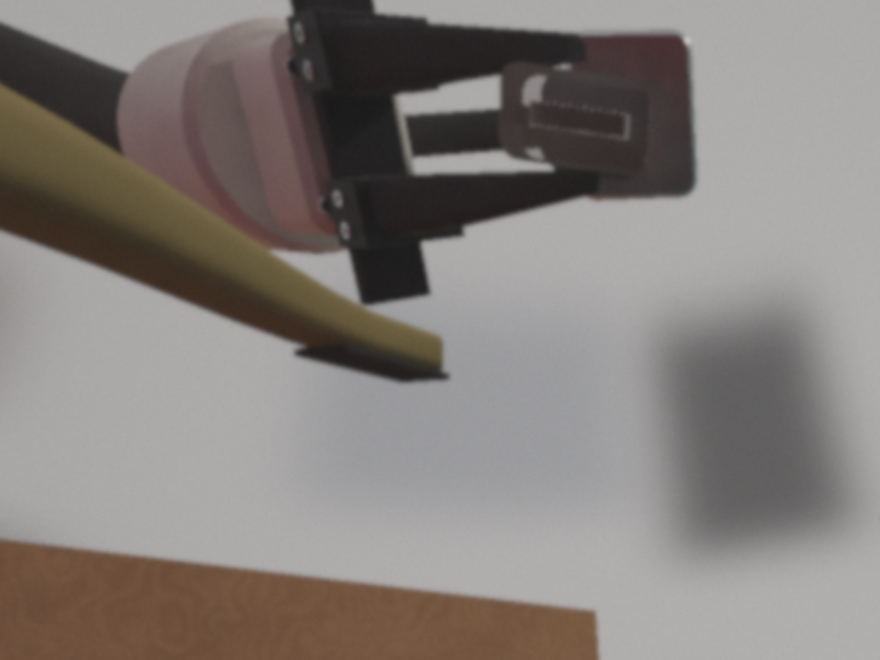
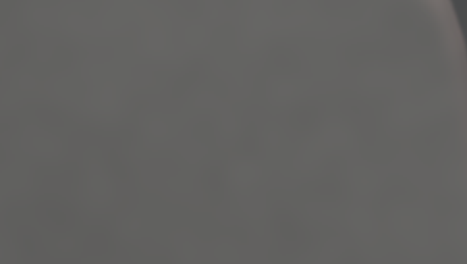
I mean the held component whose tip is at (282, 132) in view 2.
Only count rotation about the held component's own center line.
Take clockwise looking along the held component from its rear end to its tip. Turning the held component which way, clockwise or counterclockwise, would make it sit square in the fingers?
clockwise
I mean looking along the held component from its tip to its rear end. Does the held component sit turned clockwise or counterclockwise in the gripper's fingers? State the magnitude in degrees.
10° clockwise
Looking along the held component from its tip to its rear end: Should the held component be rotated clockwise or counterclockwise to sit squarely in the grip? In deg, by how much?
10° counterclockwise
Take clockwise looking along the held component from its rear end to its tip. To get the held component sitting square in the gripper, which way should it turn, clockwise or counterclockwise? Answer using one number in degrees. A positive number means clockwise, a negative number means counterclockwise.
10
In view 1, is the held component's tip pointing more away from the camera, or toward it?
toward
